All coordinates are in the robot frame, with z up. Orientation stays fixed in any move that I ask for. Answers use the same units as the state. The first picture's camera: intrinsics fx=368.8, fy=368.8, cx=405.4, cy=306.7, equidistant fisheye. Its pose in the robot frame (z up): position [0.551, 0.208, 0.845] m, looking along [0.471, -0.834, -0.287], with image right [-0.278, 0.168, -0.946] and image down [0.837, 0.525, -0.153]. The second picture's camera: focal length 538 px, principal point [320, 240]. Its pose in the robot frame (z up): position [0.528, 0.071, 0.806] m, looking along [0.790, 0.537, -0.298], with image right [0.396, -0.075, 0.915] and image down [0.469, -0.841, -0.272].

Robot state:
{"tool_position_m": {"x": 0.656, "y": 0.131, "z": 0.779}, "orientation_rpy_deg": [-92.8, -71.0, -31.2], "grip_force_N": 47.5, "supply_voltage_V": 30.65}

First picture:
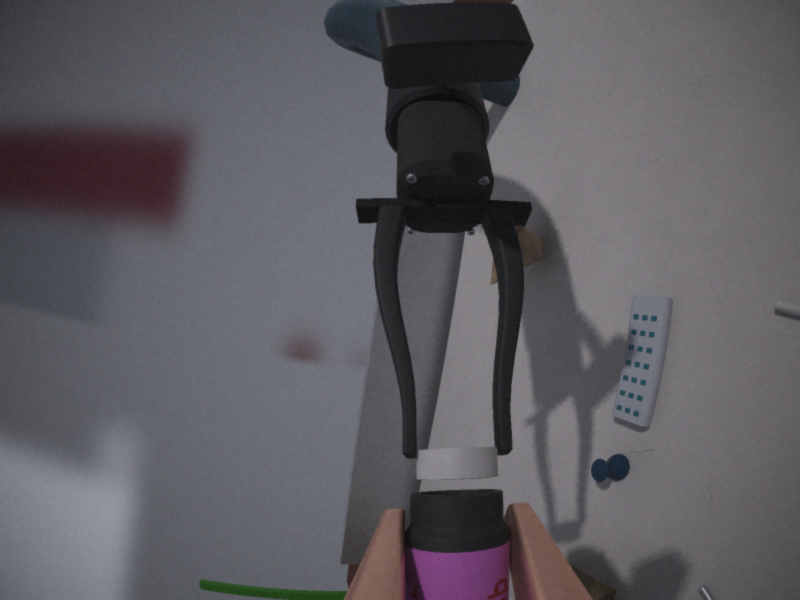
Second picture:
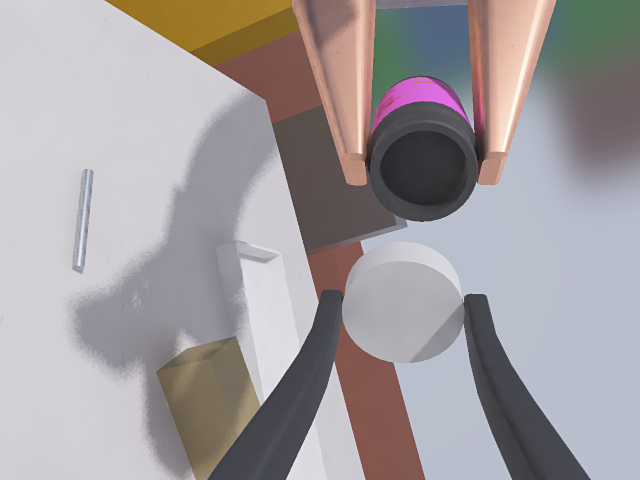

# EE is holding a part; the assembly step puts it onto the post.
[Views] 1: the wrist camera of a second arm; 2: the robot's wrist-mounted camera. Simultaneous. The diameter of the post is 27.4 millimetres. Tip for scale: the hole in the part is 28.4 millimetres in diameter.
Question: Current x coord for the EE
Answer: 0.656 m
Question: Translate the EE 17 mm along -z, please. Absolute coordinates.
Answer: {"x": 0.656, "y": 0.131, "z": 0.762}
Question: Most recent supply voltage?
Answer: 30.65 V
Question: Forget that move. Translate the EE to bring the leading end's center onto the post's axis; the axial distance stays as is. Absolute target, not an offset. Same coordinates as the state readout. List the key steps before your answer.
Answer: Now at {"x": 0.656, "y": 0.131, "z": 0.779}
Move by {"x": -0.025, "y": 0.017, "z": 0.015}
x: 0.656 - 0.025 = 0.631
y: 0.131 + 0.017 = 0.148
z: 0.779 + 0.015 = 0.794
So: {"x": 0.631, "y": 0.148, "z": 0.794}
